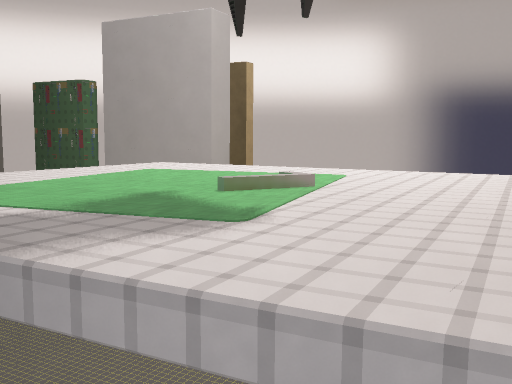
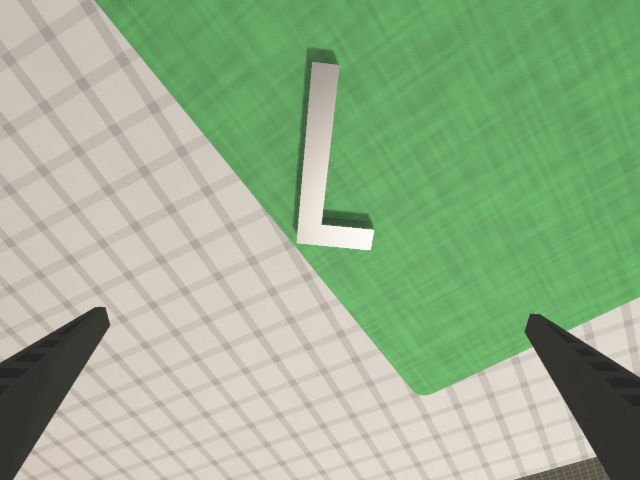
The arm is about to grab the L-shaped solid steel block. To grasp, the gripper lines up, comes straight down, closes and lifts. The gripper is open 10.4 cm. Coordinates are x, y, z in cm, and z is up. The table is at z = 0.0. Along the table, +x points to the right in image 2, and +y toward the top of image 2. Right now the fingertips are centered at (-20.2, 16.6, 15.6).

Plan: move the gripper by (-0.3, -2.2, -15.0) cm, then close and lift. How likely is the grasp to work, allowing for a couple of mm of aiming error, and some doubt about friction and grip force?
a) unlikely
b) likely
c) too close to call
b
